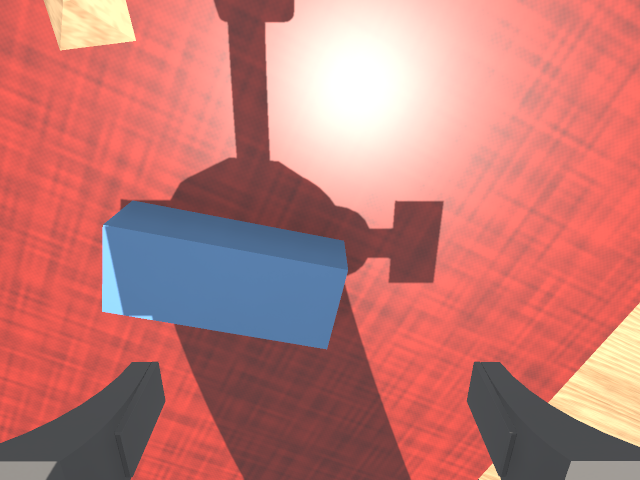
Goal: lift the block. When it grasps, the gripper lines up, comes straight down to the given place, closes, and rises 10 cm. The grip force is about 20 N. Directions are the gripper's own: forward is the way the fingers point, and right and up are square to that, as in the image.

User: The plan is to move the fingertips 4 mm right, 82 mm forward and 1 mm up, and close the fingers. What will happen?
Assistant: A finger hits the block on the way in.

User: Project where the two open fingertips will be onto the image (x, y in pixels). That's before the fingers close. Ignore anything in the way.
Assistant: (222, 267) and (425, 267)
